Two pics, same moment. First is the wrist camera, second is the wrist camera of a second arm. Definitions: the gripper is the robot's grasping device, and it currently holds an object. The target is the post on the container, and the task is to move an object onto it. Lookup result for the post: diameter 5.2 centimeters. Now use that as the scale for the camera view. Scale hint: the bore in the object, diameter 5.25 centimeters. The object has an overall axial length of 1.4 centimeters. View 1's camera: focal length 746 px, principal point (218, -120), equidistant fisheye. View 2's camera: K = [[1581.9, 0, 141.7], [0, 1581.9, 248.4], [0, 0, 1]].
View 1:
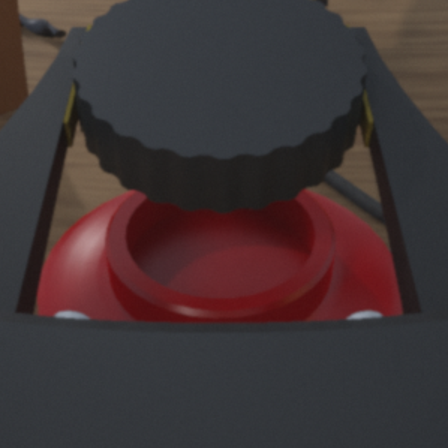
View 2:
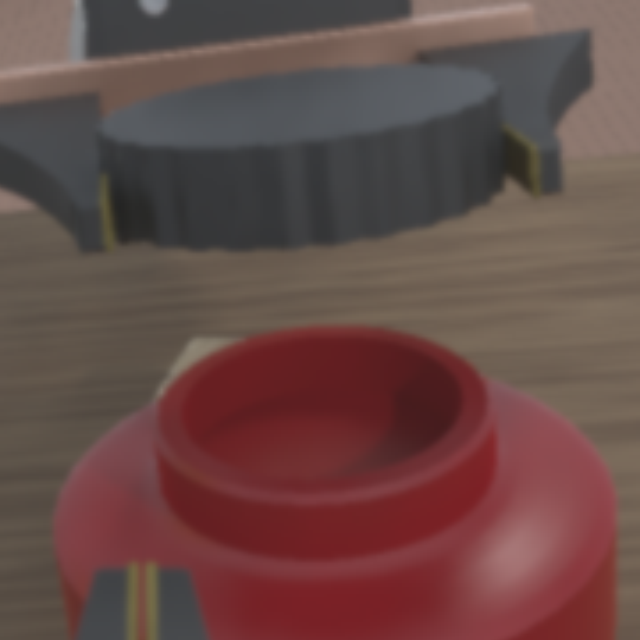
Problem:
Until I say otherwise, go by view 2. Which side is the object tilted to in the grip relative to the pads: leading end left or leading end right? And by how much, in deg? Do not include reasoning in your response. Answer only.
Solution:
0°
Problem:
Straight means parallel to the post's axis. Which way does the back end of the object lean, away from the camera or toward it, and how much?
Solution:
Away from the camera, 9 degrees.
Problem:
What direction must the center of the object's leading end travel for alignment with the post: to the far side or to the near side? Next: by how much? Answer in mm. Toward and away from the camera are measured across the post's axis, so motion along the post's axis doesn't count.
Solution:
0 mm
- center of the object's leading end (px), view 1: (219, 107)
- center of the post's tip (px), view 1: (220, 231)
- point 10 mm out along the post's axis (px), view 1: (220, 198)
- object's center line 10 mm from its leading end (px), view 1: (219, 69)
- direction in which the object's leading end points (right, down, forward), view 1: [0.00, 0.91, 0.41]
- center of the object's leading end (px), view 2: (304, 196)
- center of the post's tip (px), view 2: (320, 401)
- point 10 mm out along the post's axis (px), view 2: (315, 343)
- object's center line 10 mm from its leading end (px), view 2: (297, 128)
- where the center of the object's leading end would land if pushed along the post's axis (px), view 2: (321, 401)
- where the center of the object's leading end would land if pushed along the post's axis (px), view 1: (219, 231)
